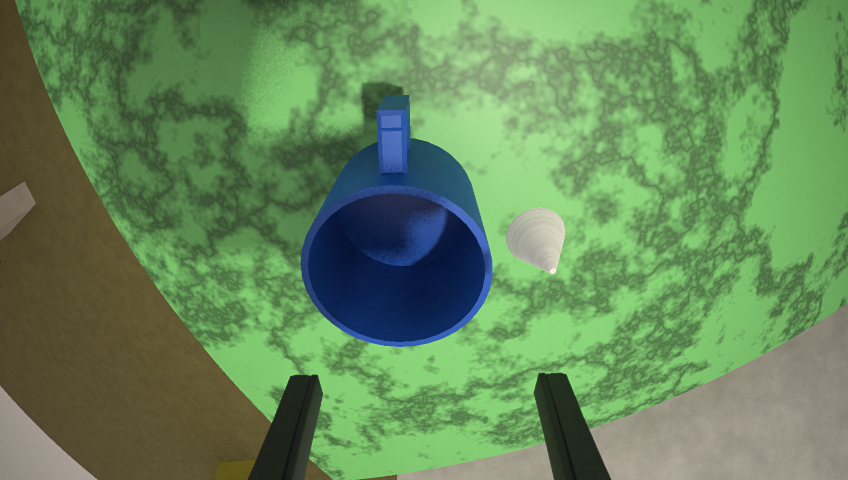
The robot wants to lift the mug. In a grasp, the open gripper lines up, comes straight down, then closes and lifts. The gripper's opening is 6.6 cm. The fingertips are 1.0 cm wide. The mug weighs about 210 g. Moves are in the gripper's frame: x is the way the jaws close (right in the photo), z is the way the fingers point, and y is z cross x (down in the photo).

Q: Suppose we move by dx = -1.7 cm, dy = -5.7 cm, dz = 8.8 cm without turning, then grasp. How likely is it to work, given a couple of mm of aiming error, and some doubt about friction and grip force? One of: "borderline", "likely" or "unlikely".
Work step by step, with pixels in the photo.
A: Open fingertips: (310, 128) and (464, 124)
Their height above the table: 5.7 cm
Way in: clear.
The fingers overlap it by 0.6 cm from their tips.
Width at the pads: 1.1 cm
Once gripped, the pads press on it head-on.
Weight: about 210 g
Center of mass: (400, 221), 5.8 cm horizontally from the middle of where it's gripped
The pads can hold that.
Answer: likely

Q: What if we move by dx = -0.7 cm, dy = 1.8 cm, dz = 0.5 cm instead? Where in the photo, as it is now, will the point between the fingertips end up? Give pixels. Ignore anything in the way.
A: (406, 409)

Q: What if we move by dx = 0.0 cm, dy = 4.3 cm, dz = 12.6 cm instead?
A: (427, 272)

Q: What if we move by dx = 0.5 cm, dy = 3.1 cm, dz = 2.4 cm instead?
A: (441, 390)

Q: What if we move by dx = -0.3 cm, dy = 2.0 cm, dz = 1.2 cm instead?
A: (419, 396)

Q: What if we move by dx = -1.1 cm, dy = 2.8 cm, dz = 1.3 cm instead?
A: (398, 408)

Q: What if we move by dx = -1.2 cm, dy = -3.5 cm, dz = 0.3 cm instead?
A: (378, 288)

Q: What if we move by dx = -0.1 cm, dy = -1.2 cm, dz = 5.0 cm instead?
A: (424, 263)

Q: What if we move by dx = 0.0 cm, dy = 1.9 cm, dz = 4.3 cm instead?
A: (428, 335)
